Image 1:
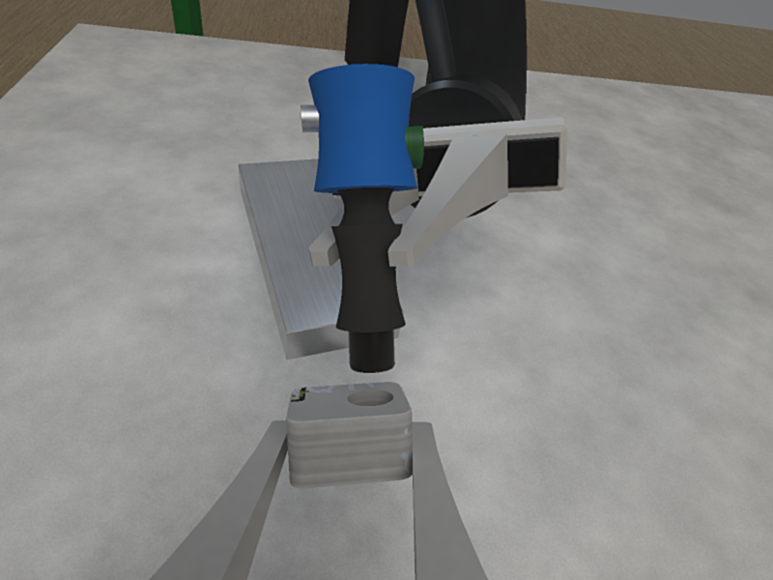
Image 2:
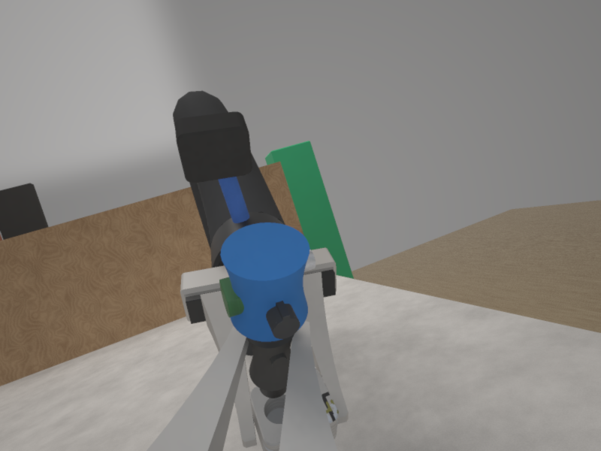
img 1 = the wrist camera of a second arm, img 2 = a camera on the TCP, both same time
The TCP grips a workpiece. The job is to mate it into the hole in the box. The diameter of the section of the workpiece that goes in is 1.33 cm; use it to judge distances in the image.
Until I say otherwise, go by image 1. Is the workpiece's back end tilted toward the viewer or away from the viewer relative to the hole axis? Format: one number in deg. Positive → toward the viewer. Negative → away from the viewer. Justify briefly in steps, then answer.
If it were straight, the workpiece would be seen about 73° from end-on
It's seen about 74° from end-on
Its back end leans 74 - 73 = 1° away from the viewer, so its tip points toward the viewer
=> -1

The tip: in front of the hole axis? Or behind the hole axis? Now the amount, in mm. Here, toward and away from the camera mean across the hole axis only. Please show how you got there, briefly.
Image 1: tip at [372, 366], hole at [370, 397]
Image 2: tip at [273, 384], hole at [279, 408]
Let g be the gap along the axis, d the offset away from image 1's camera, and s the offset to the right in image 1
s ≈ 0.9 mm
In image 1 it looks 8.8 mm out along the axis: 0.94 g + 0.34 d = 8.8
In image 2 it looks 9.8 mm out along the axis: 0.48 g - 0.86 d - 0.18 s = 9.8
Solving: g = 11.3 mm, d = -5.3 mm
=> 5.3 mm in front
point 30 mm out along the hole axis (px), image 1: [367, 301]
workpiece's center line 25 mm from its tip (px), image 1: [369, 282]
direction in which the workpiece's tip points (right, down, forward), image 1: [0.03, 0.99, 0.12]
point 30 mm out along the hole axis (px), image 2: [277, 370]
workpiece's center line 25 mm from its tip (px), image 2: [271, 351]
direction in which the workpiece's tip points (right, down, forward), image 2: [-0.01, 0.80, 0.60]
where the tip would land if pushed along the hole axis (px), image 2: [274, 398]
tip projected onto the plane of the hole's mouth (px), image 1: [373, 403]

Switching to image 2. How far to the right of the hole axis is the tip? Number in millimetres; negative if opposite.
-1.9

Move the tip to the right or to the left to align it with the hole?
right
